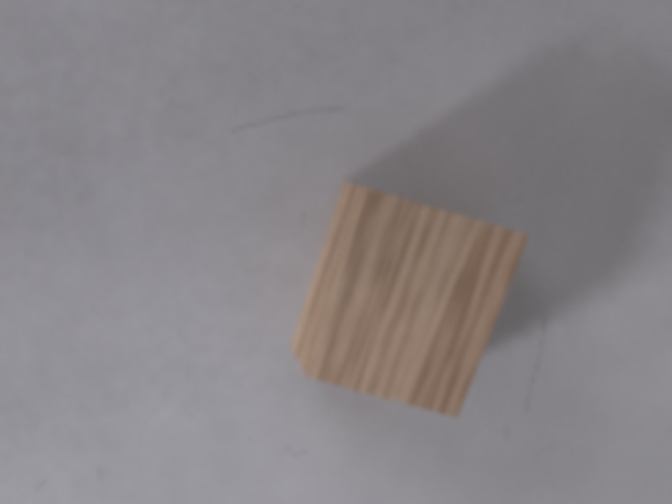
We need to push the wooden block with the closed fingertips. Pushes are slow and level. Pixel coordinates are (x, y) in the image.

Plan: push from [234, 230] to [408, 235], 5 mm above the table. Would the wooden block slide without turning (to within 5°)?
No.
